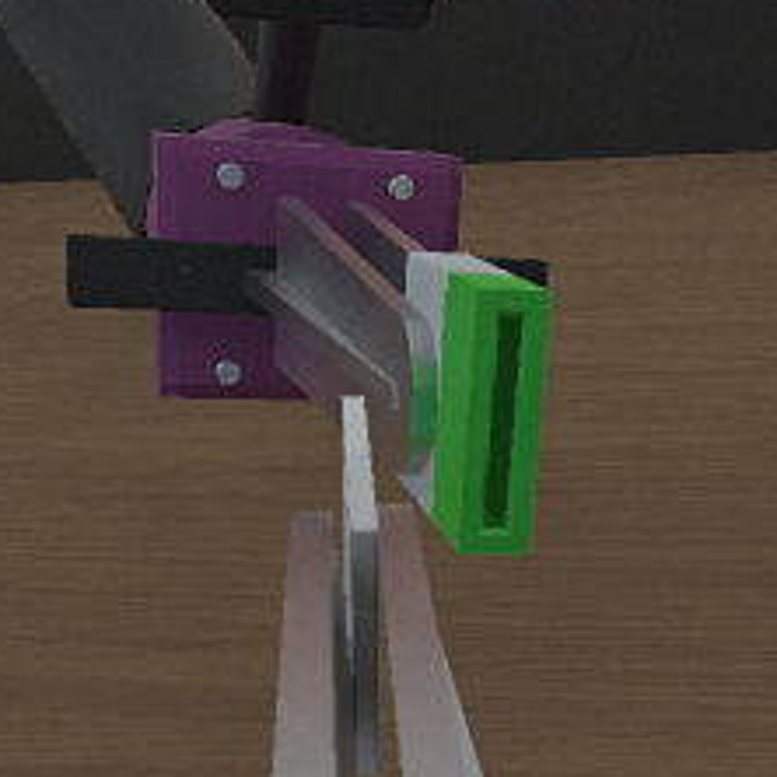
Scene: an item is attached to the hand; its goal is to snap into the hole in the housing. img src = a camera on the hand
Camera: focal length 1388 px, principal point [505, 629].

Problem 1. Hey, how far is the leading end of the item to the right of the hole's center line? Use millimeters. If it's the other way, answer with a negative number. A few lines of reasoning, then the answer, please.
Leading end at [354, 506], hole at [504, 426]
Gap along the axis ≈ 11.7 mm
Pushed straight in, it lands at [334, 476]
Its miss has a component of 170.7 px to the left
Scale that way ≈ 8.65 px/mm
Offset = 170.7 / 8.65 = 19.7 mm
Answer: -19.7

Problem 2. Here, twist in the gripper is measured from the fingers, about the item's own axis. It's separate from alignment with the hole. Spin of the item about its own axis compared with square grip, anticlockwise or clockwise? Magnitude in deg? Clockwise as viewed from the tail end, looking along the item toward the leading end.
Clockwise, 5°

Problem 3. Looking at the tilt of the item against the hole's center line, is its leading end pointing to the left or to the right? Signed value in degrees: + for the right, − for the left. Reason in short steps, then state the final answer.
Leading end at [354, 506]
30 mm back along its center line: [365, 646]
If it were straight, that would be at [418, 604]
The difference has a component of 53.9 px to the left
At about 11.58 px/mm, that's 53.9 / 11.58 = 4.7 mm
Its tail end leans asin(4.7 / 30) = 9° that way, so its leading end points to the right
Answer: 9

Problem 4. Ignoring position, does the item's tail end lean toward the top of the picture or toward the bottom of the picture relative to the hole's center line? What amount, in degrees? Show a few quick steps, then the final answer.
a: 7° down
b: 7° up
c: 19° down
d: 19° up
Leading end at [354, 506]
30 mm back along its center line: [365, 646]
If it were straight, that would be at [418, 604]
The difference has a component of 39.1 px toward the bottom of the picture
At about 10.91 px/mm, that's 39.1 / 10.91 = 3.6 mm
Its tail end leans asin(3.6 / 30) = 7° that way, so its leading end points toward the top of the picture
Answer: a

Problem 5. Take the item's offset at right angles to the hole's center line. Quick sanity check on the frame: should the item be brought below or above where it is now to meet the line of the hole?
Above

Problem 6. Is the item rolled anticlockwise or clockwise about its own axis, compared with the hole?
Anticlockwise

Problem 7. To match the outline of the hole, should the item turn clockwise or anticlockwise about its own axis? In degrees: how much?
Clockwise, 4°

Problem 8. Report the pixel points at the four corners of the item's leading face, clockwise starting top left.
[342, 395], [363, 395], [365, 607], [345, 608]

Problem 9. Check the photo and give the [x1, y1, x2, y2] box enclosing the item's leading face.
[342, 395, 365, 608]

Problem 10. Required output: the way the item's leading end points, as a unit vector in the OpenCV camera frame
[-0.13, -0.48, 0.87]
